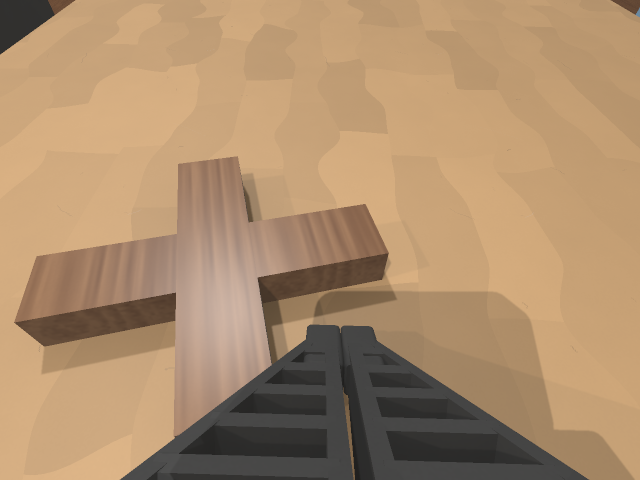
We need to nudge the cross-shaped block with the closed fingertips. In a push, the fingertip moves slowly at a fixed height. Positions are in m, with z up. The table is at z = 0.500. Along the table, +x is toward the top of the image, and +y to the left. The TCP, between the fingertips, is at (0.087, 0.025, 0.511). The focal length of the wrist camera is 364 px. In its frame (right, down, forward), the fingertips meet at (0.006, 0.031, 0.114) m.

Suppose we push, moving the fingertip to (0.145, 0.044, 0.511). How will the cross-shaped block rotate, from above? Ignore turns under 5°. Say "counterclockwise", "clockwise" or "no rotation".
counterclockwise
